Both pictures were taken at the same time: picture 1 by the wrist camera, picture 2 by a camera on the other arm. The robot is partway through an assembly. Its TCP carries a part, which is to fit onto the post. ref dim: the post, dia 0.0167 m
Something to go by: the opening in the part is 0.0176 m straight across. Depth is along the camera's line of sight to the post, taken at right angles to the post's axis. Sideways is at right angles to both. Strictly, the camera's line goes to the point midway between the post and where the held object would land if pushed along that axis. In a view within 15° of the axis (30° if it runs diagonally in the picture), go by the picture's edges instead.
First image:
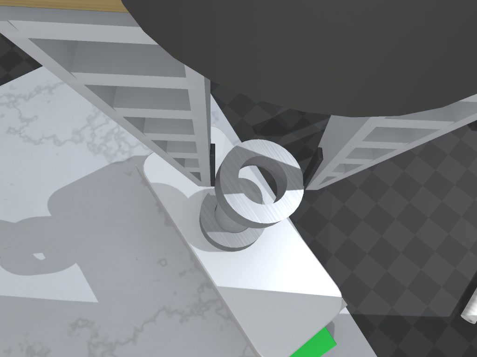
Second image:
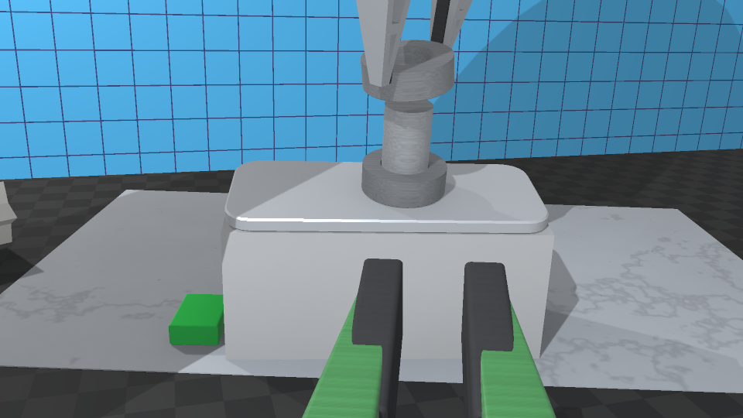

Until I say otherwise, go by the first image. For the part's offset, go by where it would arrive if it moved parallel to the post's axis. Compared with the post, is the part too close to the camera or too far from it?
Too far
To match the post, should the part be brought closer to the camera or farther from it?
Closer
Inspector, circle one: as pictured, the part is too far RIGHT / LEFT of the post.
Right
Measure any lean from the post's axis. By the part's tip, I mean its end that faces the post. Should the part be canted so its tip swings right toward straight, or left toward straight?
Right
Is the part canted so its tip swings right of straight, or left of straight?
Left
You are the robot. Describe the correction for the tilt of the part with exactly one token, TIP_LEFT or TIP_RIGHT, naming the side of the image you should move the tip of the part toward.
TIP_RIGHT
